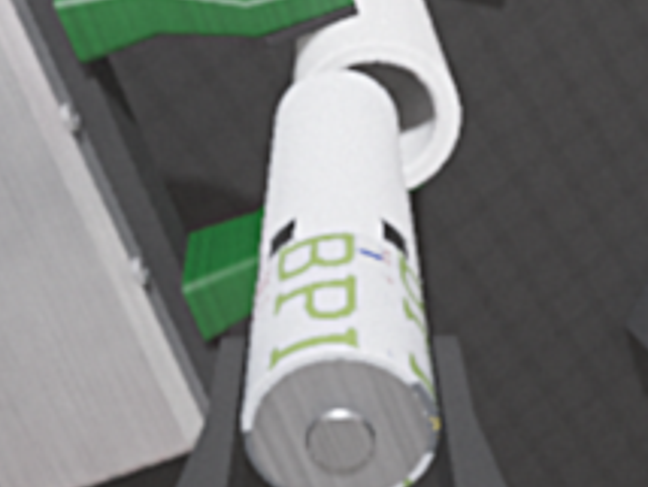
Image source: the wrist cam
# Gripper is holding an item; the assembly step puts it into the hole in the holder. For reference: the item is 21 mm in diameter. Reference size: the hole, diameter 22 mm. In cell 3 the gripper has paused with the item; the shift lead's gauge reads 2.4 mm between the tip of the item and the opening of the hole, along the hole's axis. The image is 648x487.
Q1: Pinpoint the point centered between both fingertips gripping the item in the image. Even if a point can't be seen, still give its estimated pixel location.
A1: (339, 356)

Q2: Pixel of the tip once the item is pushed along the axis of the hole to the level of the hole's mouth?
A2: (336, 119)

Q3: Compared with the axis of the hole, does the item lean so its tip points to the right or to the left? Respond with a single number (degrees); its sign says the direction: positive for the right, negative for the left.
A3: 1

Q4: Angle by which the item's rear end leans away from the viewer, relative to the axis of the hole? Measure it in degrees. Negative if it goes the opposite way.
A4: 3

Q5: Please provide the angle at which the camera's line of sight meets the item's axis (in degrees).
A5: 27°

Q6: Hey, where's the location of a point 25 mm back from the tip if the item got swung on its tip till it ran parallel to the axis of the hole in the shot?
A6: (339, 194)

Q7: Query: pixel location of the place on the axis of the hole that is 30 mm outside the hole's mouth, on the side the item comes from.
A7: (388, 205)

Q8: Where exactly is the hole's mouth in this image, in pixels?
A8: (376, 120)

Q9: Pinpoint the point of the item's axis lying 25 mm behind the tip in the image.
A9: (337, 202)

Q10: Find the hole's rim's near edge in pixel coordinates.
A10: (370, 63)
